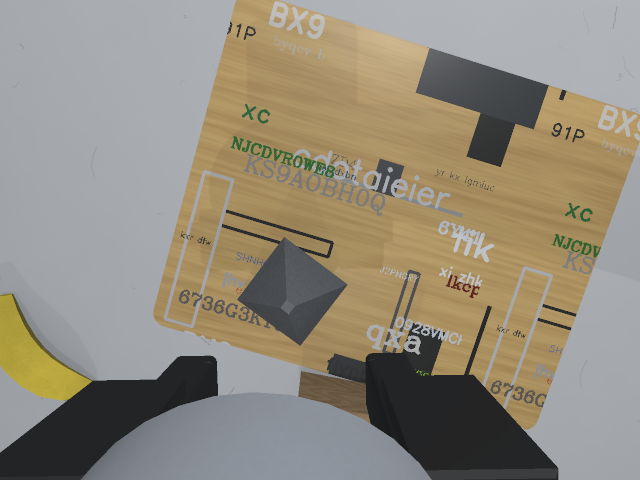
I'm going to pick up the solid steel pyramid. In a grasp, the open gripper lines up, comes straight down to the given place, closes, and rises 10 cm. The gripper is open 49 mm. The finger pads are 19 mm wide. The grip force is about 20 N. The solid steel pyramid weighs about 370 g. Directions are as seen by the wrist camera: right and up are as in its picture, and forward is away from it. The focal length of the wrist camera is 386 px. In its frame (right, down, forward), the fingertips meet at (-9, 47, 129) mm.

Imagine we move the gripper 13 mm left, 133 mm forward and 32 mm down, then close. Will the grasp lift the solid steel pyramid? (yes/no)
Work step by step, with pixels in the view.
Open fingertips: (251, 356) and (323, 355)
Their height above the table: 14 mm
Way in: clear.
Between the pads: nothing. They close 4 mm to the side of it.
Answer: no

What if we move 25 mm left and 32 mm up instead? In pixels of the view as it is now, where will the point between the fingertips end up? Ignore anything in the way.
(218, 284)

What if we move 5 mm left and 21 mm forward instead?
(282, 360)
